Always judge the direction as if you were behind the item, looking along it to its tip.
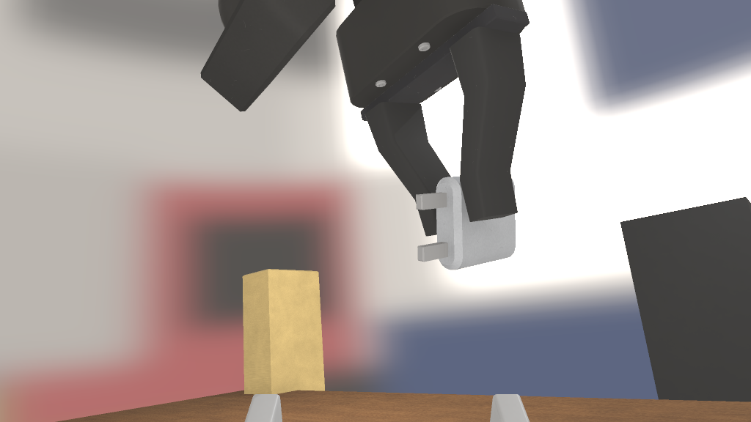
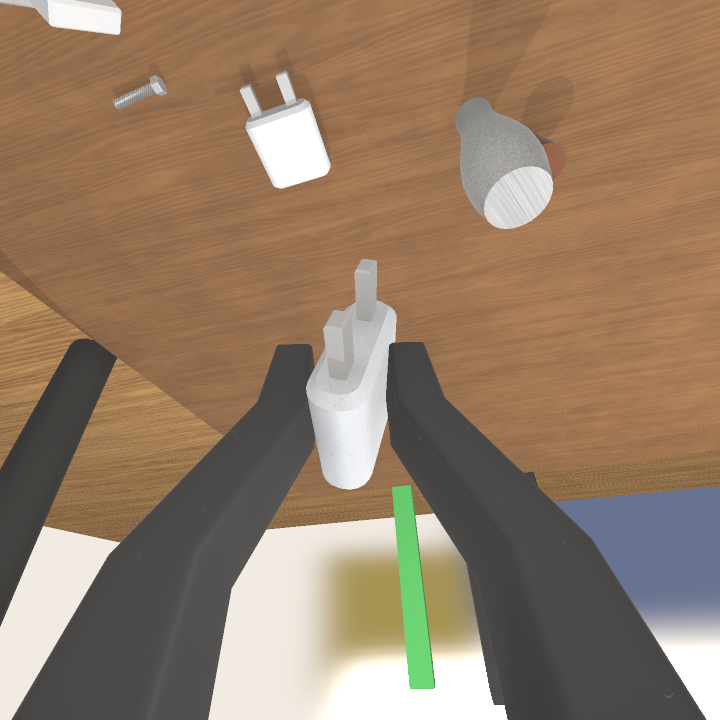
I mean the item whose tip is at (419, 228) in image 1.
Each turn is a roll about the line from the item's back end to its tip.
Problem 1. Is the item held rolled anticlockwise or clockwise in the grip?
Anticlockwise
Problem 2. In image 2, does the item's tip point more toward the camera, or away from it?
Toward
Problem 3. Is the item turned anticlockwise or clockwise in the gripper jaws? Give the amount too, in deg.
18 degrees anticlockwise
